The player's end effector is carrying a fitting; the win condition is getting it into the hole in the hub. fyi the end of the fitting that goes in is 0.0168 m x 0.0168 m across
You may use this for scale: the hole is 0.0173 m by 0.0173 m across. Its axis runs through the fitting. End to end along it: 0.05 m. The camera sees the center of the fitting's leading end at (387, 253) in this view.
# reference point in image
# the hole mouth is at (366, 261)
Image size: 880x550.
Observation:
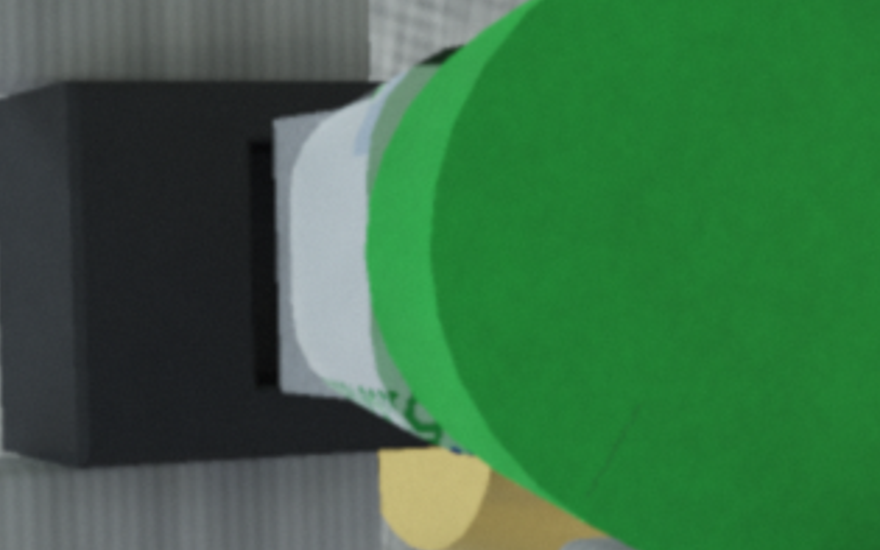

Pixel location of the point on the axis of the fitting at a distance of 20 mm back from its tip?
(537, 249)
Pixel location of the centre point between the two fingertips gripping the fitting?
(631, 247)
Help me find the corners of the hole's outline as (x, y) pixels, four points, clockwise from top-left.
(251, 141), (472, 140), (478, 376), (257, 386)
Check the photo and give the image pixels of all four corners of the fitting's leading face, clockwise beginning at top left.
(277, 137), (488, 136), (493, 364), (283, 374)
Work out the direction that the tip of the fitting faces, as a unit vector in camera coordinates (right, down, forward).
[-0.41, -0.04, 0.91]
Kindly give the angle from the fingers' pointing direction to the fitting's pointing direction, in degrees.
2
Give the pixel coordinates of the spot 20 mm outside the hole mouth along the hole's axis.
(487, 259)
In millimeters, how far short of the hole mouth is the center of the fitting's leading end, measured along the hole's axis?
19.6 mm
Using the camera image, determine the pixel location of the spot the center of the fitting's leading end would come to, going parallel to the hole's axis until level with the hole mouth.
(277, 256)
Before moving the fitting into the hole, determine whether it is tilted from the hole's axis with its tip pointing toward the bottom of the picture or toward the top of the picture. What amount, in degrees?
0°
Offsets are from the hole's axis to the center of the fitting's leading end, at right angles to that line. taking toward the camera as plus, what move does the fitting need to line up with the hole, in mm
-6.9 mm
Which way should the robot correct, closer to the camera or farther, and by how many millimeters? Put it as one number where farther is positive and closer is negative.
+6.9 mm
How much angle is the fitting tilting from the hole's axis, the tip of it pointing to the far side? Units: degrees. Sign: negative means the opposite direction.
-2
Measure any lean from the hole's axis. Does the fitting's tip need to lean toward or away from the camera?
It needs to lean away from the camera.
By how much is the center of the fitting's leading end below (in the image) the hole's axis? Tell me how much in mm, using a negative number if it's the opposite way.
-0.5
